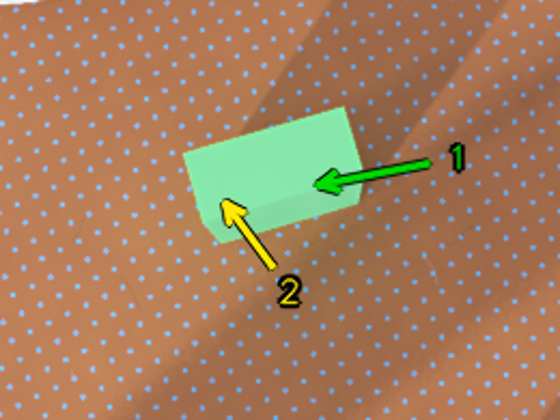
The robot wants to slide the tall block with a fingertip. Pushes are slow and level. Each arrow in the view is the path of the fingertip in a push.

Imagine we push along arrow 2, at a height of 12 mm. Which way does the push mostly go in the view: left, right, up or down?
up

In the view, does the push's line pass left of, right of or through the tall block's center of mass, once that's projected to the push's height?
Left of it

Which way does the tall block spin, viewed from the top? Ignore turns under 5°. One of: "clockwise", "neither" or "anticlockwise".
clockwise
